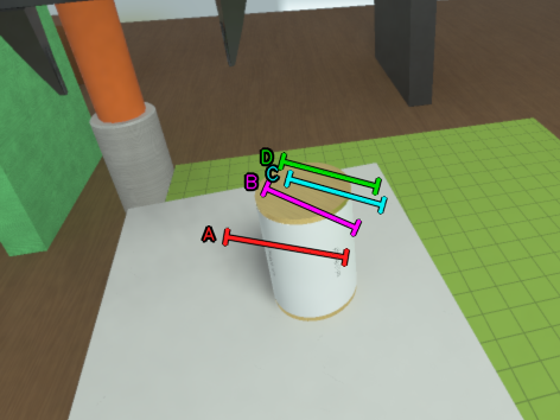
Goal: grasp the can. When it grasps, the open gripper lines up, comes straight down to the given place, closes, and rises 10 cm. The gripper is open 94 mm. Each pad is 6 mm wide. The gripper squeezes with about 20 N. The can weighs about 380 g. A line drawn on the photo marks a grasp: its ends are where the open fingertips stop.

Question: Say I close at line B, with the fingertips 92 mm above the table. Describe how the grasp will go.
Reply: It's held firmly, and lifts cleanly.
